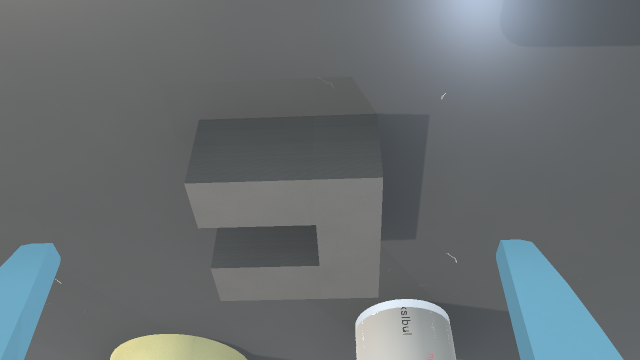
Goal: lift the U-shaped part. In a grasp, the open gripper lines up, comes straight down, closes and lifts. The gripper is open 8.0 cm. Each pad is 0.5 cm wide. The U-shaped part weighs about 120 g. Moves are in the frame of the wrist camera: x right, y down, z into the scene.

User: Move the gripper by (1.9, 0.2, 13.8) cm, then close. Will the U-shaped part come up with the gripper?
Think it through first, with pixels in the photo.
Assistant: Open fingertips: (250, 215) and (442, 214)
Their height above the table: 1.3 cm
Way in: clear.
The fingers overlap it by 2.1 cm from their tips.
Width at the pads: 2.3 cm
Once gripped, the pads press on it head-on.
Weight: about 120 g
Center of mass: (302, 213), 2.0 cm horizontally from the middle of where it's gripped
The pads can hold that.
Answer: Yes

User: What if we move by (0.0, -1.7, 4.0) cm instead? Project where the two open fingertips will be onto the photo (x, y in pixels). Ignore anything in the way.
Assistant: (129, 163) and (448, 160)

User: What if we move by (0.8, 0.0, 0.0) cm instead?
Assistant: (100, 250) and (542, 247)

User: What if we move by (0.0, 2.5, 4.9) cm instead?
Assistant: (139, 323) and (441, 322)
